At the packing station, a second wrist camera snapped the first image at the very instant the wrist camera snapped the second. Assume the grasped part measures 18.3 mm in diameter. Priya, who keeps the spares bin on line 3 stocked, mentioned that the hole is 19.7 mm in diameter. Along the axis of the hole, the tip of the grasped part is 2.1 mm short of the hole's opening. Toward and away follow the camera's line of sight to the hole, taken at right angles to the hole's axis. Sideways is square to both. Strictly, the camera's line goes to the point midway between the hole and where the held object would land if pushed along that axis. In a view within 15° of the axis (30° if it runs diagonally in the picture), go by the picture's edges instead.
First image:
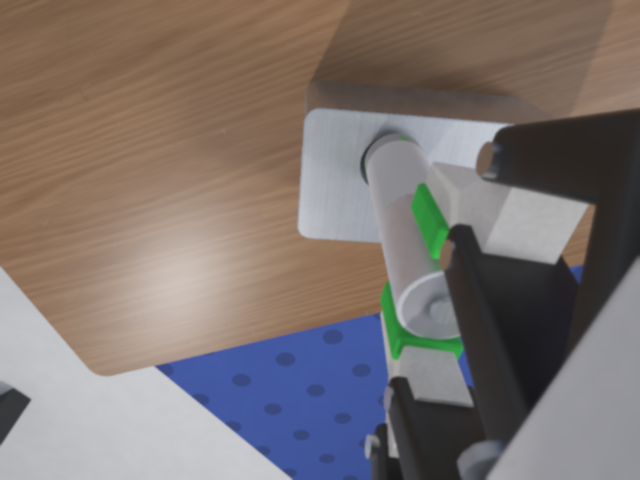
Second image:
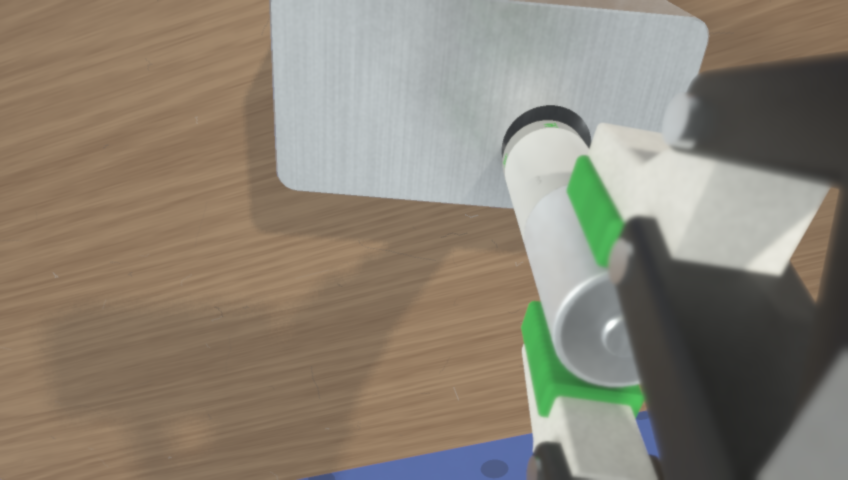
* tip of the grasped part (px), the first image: (394, 160)
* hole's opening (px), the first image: (390, 164)
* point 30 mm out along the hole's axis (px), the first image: (408, 207)
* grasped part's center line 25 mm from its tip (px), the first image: (408, 201)
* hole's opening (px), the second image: (546, 148)
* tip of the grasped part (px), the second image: (543, 160)
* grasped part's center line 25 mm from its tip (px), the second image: (565, 205)
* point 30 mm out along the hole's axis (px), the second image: (570, 212)
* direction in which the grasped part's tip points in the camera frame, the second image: [0.01, -0.45, 0.90]
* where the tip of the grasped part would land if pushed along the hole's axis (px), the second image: (542, 157)
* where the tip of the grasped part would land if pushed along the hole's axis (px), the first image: (392, 158)
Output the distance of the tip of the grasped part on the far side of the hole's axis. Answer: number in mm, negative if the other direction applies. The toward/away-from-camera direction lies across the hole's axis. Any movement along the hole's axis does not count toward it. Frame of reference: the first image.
-1.5
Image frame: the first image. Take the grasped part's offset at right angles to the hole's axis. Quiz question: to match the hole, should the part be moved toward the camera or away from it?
Away from it
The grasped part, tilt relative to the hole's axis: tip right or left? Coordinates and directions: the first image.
right
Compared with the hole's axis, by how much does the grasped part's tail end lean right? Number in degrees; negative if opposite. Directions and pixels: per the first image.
-2
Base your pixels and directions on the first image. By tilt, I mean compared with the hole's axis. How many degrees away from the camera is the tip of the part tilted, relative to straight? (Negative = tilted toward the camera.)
-3°
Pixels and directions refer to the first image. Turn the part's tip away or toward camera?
away
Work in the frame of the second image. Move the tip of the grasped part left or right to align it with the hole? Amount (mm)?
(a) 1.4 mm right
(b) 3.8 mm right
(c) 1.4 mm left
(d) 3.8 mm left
a
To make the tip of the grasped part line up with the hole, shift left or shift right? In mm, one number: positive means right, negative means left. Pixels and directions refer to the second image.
1.4
